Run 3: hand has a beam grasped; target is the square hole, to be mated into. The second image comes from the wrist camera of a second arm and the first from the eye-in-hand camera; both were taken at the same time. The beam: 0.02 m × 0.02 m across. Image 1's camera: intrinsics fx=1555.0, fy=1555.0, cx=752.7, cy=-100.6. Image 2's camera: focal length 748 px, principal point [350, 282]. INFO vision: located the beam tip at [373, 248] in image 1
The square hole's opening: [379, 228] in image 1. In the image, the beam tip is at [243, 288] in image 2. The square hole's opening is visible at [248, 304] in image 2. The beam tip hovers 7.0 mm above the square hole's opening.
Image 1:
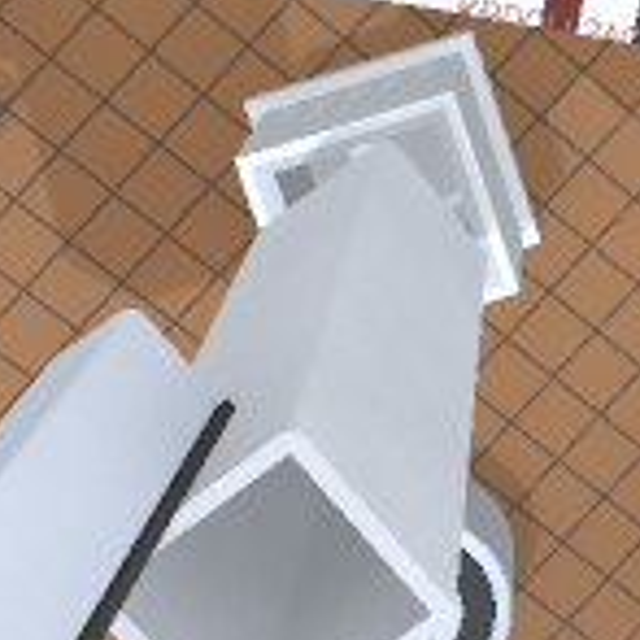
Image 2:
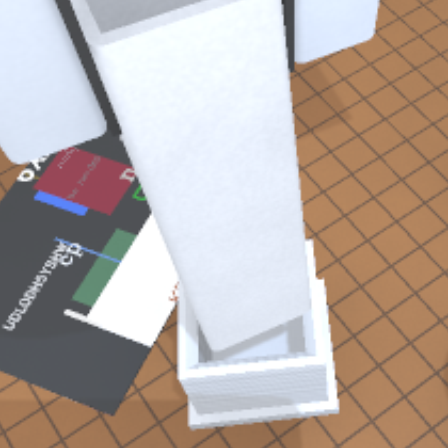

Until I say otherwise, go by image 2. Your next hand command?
Roll the beam 20 degrees clockwise, as seen from its back end. Then slide it straight in.
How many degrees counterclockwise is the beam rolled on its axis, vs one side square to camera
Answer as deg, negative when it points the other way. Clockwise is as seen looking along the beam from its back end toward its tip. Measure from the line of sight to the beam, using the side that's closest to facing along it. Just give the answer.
10
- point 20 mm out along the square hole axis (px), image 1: [361, 292]
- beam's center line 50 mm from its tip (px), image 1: [313, 455]
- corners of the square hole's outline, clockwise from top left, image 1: [270, 178], [434, 127], [484, 277], [325, 329]
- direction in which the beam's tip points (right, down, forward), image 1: [-0.13, -0.15, 0.98]
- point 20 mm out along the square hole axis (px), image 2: [234, 251]
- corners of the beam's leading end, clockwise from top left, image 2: [174, 267], [271, 227], [314, 309], [212, 354]
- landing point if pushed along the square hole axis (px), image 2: [247, 304]
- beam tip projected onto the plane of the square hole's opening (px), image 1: [379, 227]
